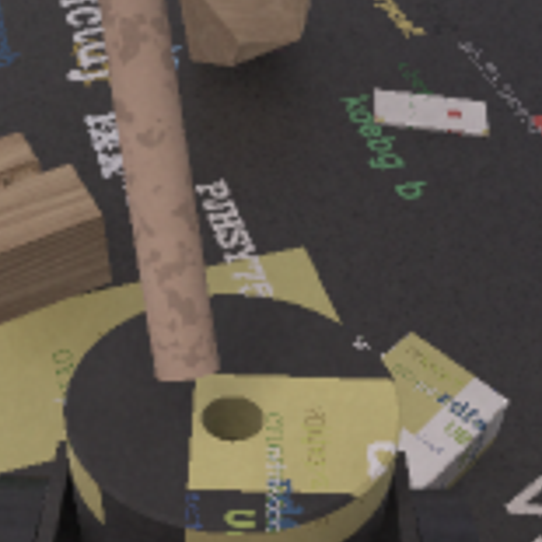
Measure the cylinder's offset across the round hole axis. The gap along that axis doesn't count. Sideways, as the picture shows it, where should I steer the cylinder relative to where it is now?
Further right
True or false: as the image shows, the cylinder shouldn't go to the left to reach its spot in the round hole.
True
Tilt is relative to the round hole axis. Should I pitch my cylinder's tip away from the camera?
Yes.
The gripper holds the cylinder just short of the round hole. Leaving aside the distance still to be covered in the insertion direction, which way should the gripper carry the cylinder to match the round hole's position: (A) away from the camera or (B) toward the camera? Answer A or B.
A
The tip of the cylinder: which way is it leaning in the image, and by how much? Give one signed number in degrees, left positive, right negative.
-9°
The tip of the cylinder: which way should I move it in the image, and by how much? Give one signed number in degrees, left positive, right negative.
9°
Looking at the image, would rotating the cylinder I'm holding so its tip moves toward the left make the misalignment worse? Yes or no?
No
